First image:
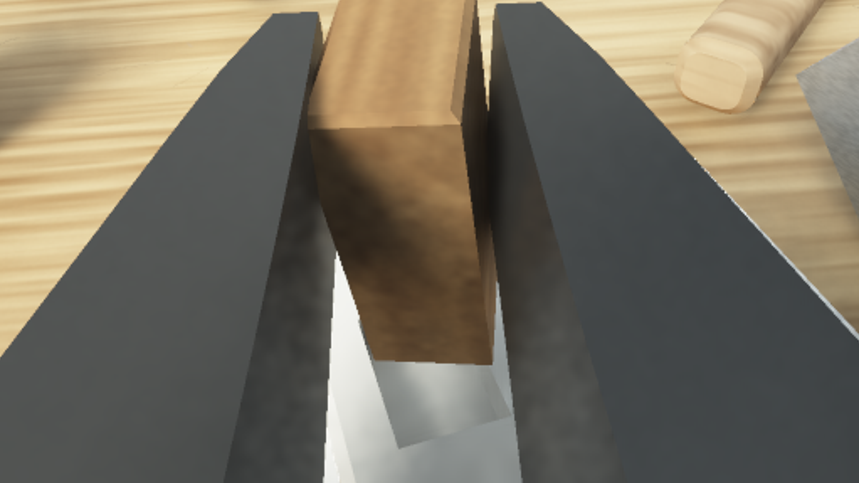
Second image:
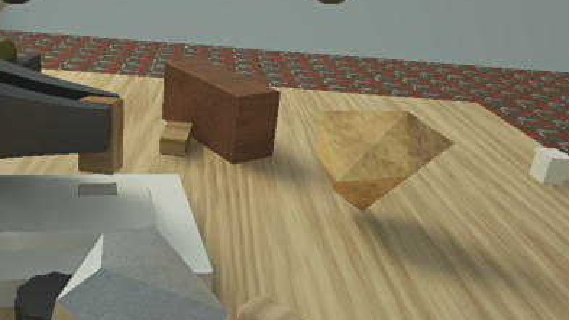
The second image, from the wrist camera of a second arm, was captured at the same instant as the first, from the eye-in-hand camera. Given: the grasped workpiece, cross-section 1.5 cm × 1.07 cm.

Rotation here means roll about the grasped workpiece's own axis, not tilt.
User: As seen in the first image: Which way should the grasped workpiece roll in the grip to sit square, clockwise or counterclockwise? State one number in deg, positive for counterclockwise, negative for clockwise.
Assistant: 8.4
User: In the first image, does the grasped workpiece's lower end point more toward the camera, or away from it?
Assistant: Away
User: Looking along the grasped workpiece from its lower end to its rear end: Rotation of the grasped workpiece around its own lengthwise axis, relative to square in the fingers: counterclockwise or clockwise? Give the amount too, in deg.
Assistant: 8.4° counterclockwise
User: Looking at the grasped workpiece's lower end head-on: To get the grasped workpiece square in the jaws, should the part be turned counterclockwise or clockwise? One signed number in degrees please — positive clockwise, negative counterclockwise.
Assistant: 8.4
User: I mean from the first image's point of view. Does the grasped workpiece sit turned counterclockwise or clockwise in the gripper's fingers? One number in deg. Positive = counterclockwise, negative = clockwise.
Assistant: -8.4
